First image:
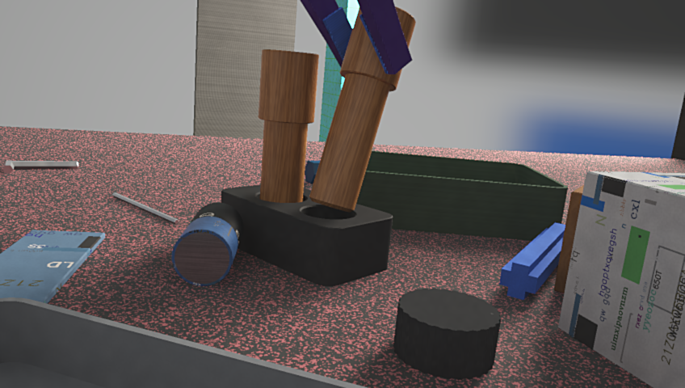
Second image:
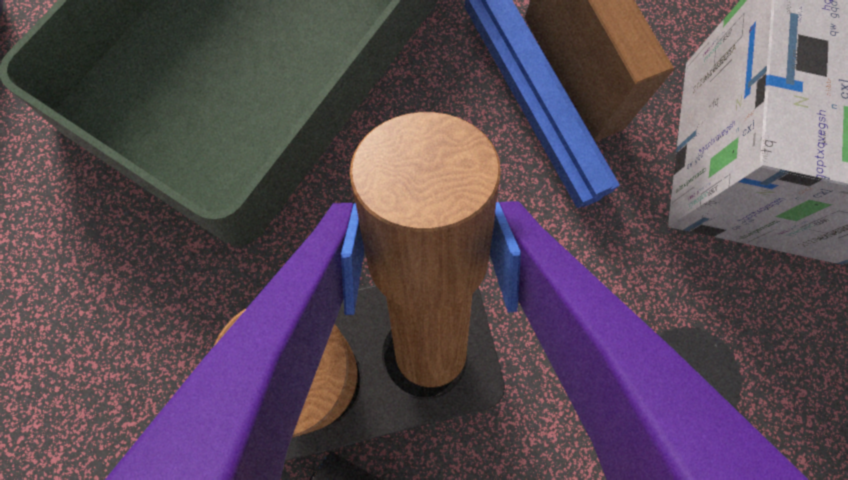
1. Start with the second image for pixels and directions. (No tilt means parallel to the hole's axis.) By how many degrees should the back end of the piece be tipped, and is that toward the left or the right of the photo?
4°, toward the right.
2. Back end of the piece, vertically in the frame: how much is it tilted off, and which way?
17°, up
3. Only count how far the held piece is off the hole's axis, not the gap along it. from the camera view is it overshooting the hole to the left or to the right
to the right
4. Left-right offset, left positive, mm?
-1.9 mm
